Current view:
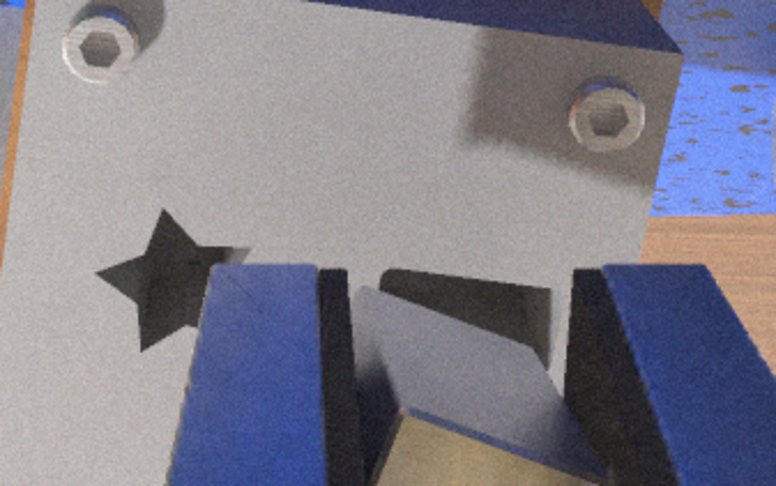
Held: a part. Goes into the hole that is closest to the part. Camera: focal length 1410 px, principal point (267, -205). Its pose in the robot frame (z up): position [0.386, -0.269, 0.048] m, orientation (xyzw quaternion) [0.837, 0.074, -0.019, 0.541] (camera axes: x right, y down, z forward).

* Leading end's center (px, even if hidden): (430, 358)
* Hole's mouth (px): (466, 321)
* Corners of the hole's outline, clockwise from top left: (382, 266), (567, 290), (548, 375), (366, 352)
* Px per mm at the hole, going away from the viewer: 11.1
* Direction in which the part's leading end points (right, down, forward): [-0.06, -0.02, 1.00]
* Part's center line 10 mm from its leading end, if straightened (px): (450, 444)
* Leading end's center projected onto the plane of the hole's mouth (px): (415, 291)

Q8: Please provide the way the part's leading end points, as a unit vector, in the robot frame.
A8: [-0.02, -0.91, -0.42]

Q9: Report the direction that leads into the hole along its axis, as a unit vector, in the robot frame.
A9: [0.00, -0.81, -0.58]

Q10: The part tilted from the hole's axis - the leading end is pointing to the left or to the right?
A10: Left

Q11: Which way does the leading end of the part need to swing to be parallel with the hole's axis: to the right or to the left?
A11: Right

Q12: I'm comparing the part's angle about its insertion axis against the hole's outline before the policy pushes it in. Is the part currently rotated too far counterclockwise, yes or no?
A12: No.

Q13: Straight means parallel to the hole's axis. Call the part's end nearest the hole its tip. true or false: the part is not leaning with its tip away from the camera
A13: false

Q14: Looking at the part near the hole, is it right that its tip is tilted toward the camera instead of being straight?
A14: No

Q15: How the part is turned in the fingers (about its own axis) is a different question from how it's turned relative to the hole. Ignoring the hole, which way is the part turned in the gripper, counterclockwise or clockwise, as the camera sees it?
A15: It's turned clockwise in the gripper.

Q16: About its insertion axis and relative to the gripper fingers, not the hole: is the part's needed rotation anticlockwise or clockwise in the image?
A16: anticlockwise

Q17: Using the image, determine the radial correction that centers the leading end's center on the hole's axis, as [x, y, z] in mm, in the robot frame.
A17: [4.6, -1.2, 1.7]

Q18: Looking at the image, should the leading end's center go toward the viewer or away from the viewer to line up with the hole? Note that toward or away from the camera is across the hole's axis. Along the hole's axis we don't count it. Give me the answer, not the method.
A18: Away

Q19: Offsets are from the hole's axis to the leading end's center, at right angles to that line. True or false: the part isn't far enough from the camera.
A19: True
